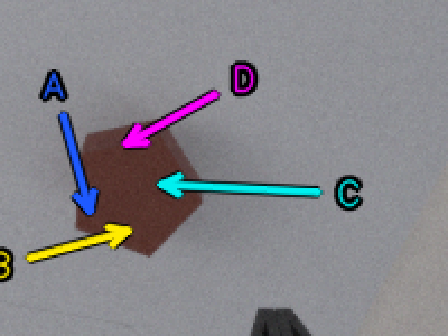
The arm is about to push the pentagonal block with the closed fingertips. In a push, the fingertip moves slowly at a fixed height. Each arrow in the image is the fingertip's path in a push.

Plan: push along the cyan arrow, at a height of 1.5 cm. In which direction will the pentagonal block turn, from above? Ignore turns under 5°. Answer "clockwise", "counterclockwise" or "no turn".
no turn
